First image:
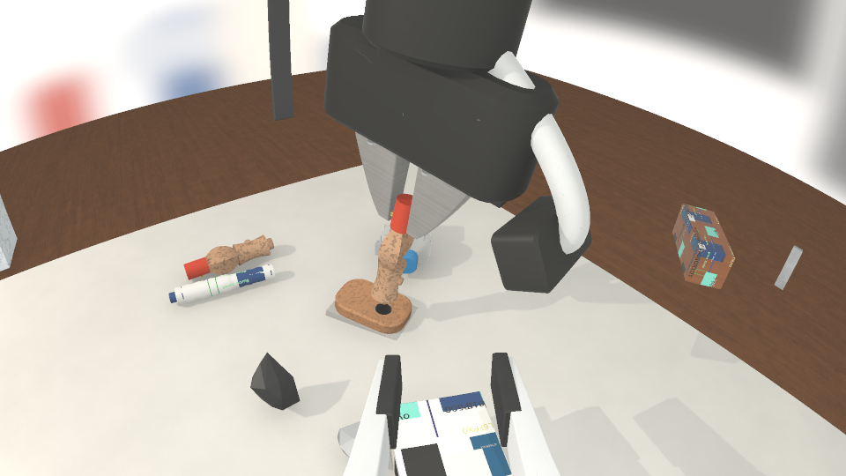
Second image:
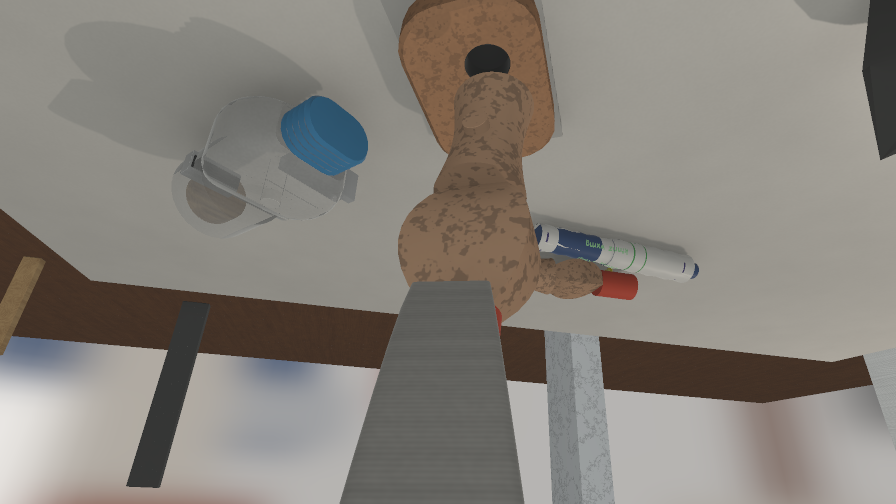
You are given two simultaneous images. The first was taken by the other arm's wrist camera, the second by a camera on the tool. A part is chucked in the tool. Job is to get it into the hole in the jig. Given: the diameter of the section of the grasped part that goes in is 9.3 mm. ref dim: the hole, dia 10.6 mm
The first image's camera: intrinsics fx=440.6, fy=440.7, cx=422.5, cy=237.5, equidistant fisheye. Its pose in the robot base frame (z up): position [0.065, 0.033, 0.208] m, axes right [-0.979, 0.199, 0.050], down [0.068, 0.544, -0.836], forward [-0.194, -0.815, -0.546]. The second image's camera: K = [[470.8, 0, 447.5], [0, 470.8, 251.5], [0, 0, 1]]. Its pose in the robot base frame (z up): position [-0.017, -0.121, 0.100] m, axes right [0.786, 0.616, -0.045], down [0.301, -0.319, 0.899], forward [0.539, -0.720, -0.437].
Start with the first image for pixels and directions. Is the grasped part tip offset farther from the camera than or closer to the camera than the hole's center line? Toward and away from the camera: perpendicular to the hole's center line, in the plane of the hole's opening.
closer

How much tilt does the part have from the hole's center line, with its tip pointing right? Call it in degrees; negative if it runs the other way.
-5

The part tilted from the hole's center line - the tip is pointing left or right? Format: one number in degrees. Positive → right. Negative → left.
-5

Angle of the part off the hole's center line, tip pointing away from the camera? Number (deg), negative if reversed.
-1

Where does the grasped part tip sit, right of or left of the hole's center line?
left

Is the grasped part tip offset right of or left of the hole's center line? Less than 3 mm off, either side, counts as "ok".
ok

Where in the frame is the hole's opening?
(383, 308)

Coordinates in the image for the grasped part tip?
(382, 299)

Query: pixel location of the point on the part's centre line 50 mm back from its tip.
(398, 237)

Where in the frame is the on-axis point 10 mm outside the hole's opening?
(384, 298)

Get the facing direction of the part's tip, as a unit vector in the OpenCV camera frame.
[-0.24, 0.80, 0.54]

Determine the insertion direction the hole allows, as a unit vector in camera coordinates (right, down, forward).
[-0.14, 0.81, 0.57]

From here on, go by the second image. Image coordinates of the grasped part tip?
(495, 92)

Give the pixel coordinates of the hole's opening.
(487, 64)

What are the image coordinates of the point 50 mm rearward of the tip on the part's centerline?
(466, 277)

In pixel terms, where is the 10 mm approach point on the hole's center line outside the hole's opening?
(485, 92)

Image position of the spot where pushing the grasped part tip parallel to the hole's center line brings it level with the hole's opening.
(496, 64)

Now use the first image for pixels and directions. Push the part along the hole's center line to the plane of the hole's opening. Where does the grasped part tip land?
(381, 310)
